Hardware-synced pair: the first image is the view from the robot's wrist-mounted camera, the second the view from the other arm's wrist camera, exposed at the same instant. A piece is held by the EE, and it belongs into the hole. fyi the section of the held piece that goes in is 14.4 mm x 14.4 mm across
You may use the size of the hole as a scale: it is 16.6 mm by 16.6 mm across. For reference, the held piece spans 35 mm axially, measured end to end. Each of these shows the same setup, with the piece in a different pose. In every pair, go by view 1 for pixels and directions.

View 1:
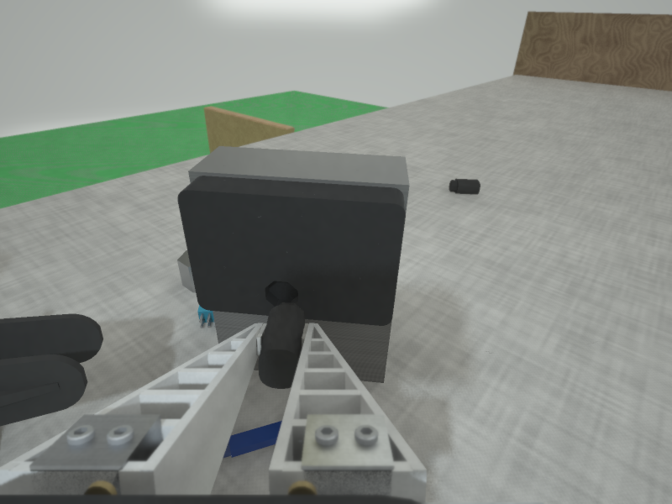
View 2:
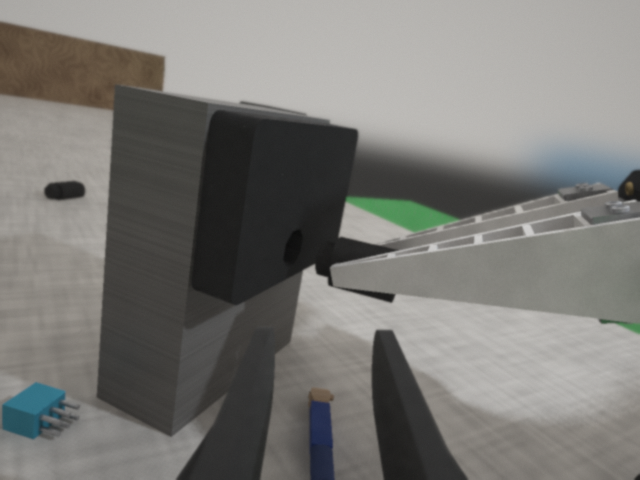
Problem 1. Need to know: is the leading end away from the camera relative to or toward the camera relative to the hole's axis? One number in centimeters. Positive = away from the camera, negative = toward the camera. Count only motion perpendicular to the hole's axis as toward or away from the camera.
+0.06

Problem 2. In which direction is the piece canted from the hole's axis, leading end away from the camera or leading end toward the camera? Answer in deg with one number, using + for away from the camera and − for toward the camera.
+3

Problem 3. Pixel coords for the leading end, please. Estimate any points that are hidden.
(288, 314)

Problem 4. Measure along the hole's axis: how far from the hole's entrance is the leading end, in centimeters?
1.12 cm

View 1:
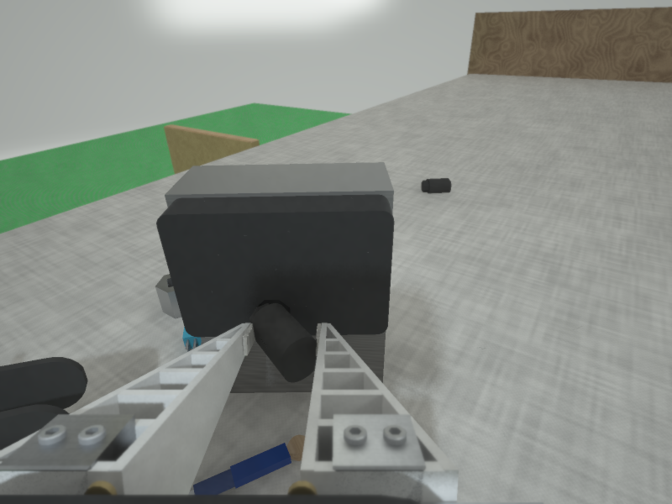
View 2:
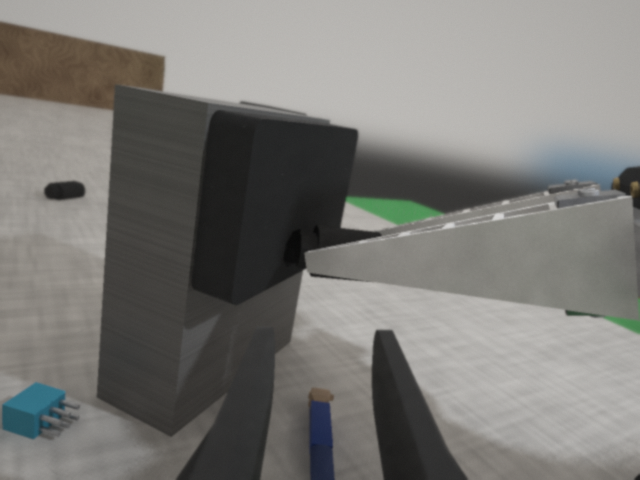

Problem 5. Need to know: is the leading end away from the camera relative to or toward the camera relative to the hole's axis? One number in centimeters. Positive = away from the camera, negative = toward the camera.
-0.02

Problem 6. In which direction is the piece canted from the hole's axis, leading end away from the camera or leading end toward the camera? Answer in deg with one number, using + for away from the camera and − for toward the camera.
+12

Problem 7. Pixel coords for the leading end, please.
(263, 317)

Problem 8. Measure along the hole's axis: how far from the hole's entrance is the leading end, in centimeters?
0.41 cm

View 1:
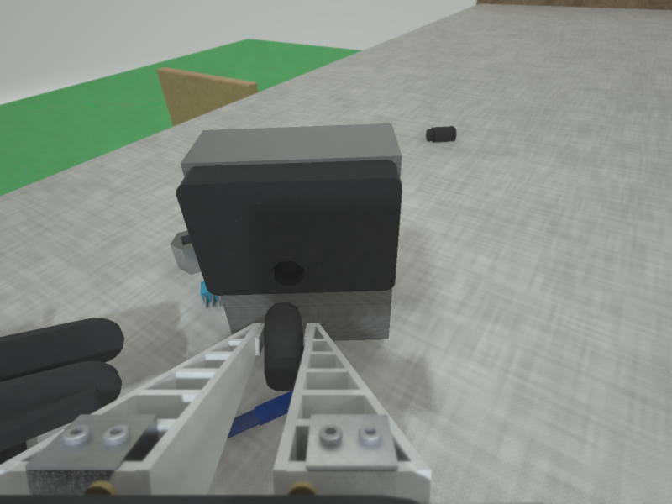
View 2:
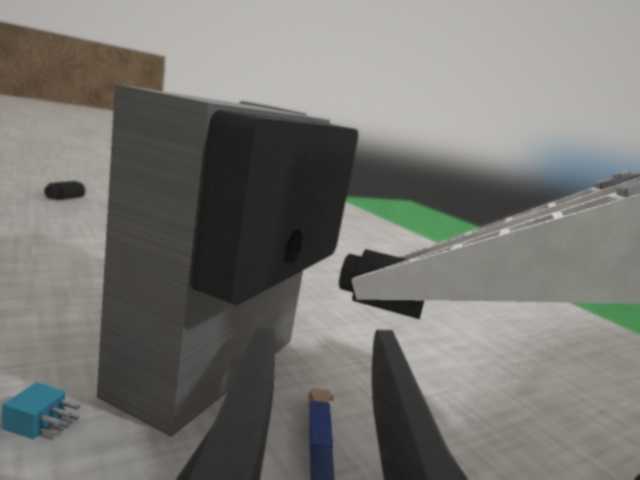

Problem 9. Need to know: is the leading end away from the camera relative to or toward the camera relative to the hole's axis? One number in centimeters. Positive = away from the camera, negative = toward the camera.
+0.29

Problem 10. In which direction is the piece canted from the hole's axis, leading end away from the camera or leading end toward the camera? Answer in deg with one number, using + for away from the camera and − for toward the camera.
+2

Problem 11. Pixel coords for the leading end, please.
(283, 312)

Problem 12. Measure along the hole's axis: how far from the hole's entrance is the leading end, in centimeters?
2.48 cm
